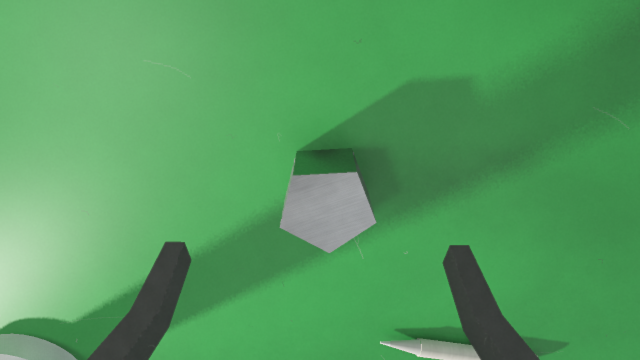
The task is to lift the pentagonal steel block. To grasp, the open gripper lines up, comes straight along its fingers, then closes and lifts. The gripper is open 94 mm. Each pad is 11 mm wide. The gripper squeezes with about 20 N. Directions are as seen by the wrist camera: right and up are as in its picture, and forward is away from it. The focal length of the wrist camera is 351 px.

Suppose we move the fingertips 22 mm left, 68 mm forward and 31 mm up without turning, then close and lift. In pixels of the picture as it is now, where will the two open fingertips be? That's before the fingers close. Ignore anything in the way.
(194, 170) and (362, 172)

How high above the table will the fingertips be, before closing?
10 mm

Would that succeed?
No

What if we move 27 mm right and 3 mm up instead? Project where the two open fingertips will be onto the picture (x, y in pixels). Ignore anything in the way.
(261, 242) and (518, 245)

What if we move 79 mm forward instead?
(238, 224) and (397, 225)

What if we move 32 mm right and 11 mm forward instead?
(279, 245) and (515, 248)

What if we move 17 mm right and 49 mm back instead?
(180, 295) and (597, 300)

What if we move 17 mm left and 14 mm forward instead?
(159, 244) and (391, 247)

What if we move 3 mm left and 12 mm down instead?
(179, 283) and (437, 285)

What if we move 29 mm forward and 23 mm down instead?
(212, 289) and (422, 292)

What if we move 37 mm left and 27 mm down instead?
(88, 326) and (345, 328)
